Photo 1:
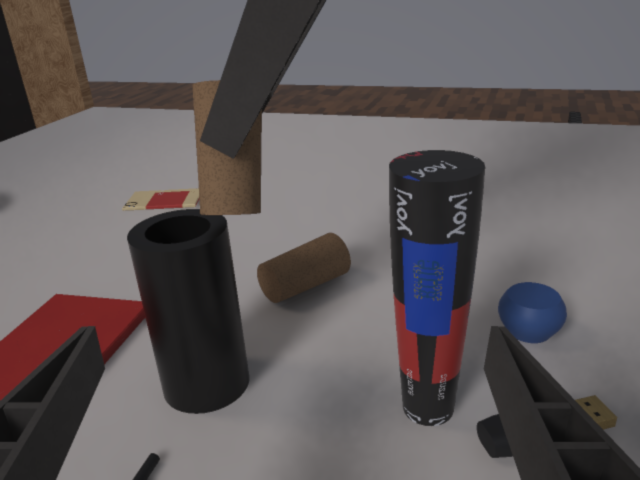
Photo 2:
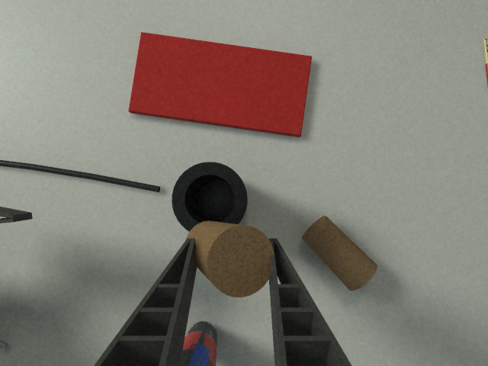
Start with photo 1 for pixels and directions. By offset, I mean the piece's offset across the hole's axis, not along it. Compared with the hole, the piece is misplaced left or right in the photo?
Right
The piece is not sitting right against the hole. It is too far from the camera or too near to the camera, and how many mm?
Too near to the camera, by 6.3 mm.
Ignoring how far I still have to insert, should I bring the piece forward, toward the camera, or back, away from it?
I should bring it back.
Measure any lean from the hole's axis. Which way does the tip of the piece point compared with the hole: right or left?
Left
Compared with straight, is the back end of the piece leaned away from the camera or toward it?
Away from the camera
